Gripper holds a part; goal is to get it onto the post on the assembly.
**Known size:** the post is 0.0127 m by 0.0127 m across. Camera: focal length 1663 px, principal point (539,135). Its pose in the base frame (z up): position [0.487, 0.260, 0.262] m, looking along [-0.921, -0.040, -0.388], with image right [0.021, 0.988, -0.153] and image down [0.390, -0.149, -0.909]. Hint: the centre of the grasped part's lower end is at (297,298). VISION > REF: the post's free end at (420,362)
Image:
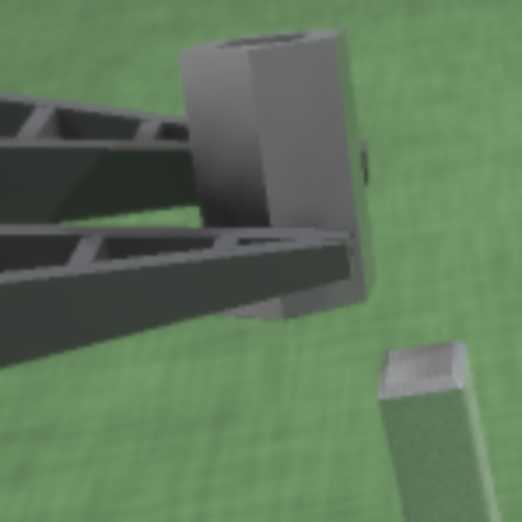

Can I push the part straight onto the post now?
Not yet. Swing the part's top 5° left and 13° closer to the camera, pivoting on its lower end. Move the part 15.9 mm right and 22.2 mm closer to the camera. Then push it straight on.
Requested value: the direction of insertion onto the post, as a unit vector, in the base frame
[0.00, 0.00, -1.00]
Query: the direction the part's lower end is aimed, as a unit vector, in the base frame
[0.24, -0.05, -0.97]
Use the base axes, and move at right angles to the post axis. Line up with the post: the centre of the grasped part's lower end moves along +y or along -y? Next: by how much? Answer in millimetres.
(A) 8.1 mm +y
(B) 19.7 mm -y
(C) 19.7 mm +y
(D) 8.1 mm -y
C
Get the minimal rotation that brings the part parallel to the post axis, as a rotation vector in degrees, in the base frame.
[3, 14, 0]
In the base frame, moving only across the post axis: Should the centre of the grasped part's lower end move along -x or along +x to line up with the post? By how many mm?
+x, 18.9 mm
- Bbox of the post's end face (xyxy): [382, 338, 456, 386]
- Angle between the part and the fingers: 87°
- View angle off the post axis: 60°
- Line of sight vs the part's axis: 77°
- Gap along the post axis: 3.6 mm
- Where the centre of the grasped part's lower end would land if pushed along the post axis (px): (302,318)
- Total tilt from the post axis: 14°
